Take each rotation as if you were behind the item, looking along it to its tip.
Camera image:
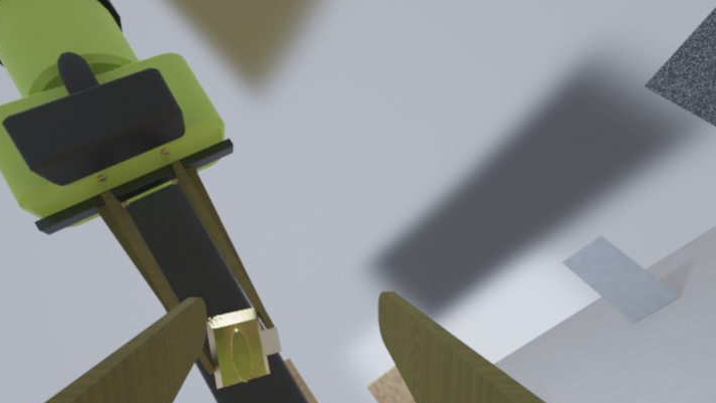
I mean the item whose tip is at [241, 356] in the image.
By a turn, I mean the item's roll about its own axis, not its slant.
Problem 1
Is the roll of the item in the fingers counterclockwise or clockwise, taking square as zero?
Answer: counterclockwise
